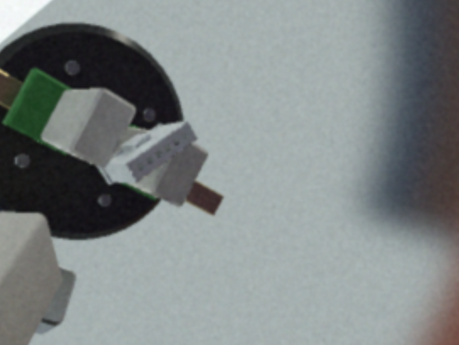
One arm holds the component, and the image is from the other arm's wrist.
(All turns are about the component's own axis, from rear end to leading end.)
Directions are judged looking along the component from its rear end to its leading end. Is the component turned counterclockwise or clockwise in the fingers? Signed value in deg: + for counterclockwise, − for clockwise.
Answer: 30
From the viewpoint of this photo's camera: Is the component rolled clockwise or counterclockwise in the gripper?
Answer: clockwise
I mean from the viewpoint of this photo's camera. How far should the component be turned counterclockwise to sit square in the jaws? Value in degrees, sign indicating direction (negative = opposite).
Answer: 30
